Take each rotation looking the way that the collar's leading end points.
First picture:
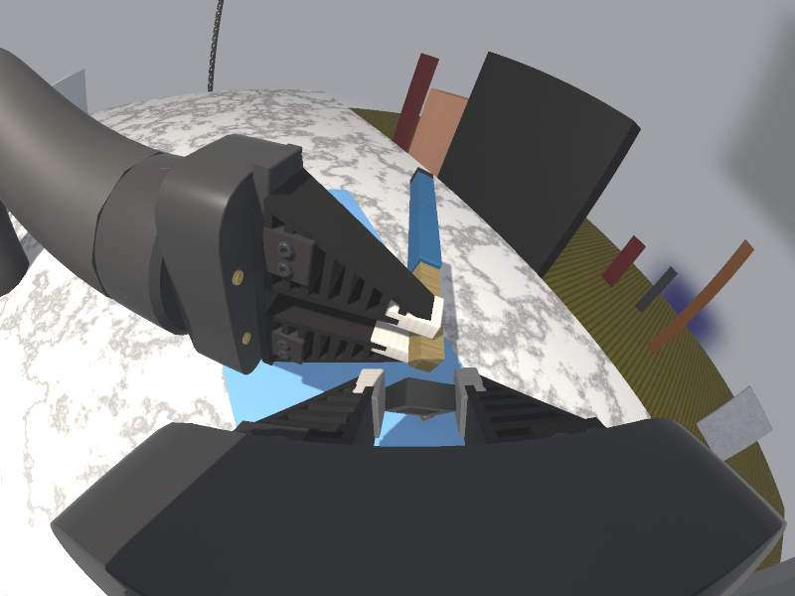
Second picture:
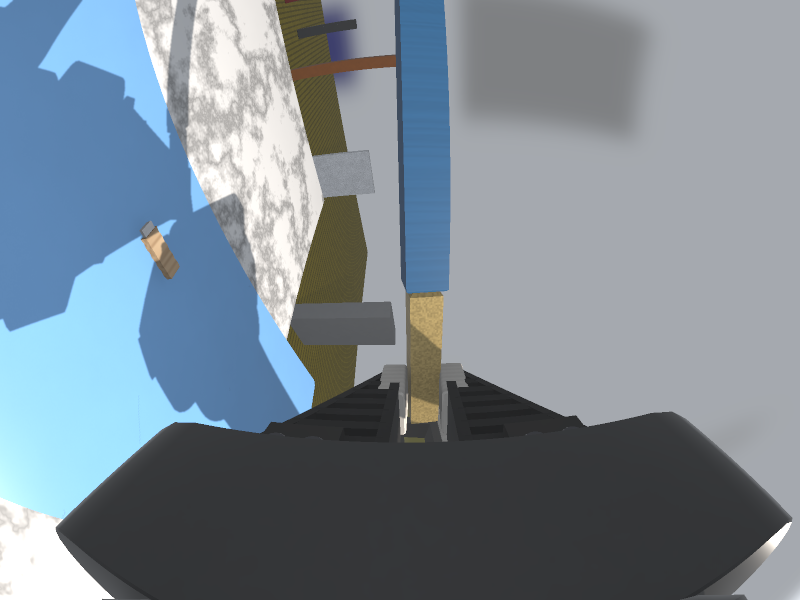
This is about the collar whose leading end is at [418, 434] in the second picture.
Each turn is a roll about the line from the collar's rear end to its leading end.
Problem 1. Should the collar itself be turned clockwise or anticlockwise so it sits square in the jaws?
anticlockwise
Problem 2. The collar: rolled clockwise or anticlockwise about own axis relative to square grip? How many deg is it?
28 degrees clockwise
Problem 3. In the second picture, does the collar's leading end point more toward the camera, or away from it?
toward
